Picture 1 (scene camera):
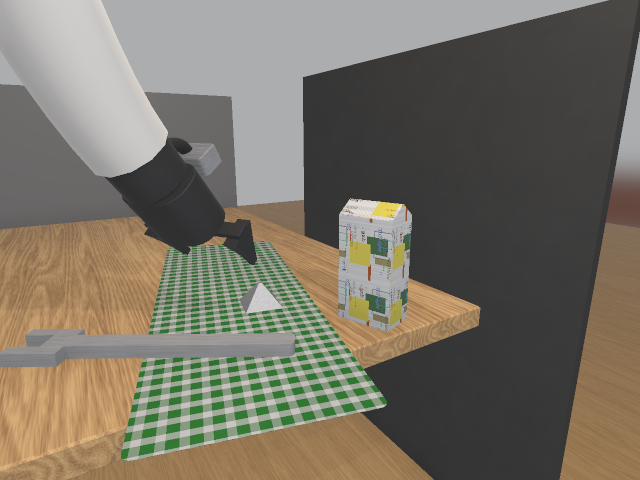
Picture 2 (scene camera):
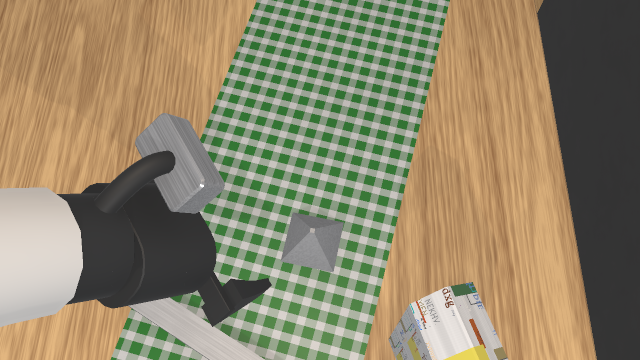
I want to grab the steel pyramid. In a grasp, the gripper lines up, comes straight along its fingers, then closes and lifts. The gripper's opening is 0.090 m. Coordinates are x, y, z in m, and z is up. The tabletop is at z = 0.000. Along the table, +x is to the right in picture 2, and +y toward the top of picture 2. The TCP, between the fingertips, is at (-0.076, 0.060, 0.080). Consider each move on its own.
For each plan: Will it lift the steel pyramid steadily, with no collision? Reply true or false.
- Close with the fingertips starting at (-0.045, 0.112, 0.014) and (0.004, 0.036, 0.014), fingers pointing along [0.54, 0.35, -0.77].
false
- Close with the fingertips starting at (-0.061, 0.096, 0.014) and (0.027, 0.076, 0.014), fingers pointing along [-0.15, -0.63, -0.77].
false
